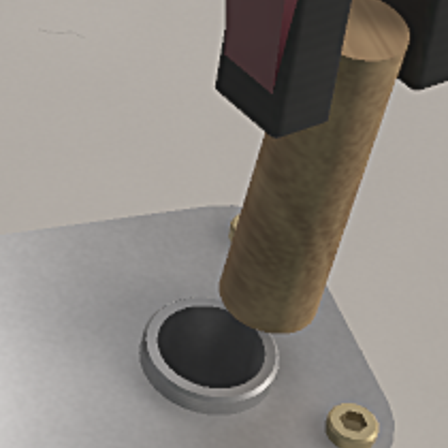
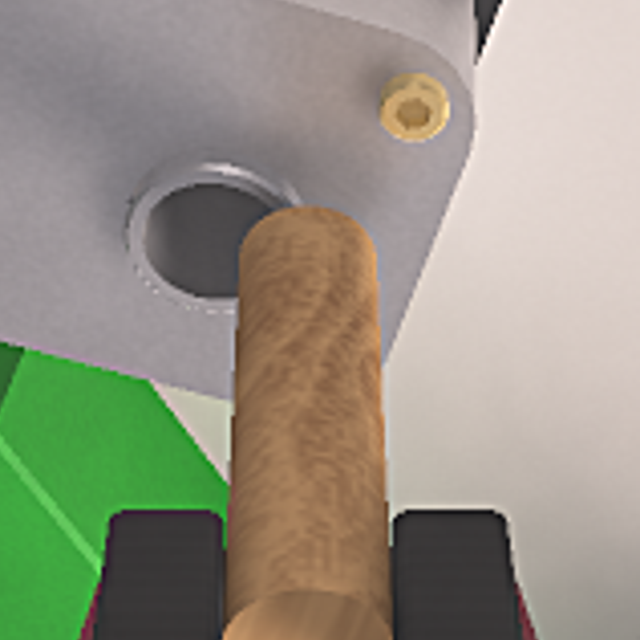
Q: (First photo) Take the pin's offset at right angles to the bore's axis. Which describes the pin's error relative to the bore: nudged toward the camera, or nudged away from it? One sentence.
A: It's nudged away from the camera.
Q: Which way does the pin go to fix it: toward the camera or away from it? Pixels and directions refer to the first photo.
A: Toward the camera, 6 mm.
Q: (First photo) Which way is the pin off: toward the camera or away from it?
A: Away from the camera, 6 mm.
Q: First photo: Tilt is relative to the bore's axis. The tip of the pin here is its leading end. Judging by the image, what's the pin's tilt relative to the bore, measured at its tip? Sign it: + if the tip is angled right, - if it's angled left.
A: -3.1°
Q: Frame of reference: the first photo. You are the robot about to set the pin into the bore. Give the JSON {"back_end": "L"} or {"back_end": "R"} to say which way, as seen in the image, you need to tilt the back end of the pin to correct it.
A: {"back_end": "L"}
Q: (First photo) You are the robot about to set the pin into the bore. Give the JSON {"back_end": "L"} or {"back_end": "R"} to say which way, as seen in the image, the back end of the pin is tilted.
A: {"back_end": "R"}
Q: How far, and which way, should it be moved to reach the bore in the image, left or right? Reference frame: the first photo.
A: 5 mm left
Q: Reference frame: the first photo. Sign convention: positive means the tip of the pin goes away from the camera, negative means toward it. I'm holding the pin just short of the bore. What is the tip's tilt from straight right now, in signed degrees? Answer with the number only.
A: -2.0
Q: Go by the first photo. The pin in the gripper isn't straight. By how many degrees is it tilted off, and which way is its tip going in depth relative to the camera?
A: 2.0°, tip toward the camera
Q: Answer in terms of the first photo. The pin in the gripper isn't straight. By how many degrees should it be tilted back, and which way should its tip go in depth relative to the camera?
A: 2.0°, tip away from the camera
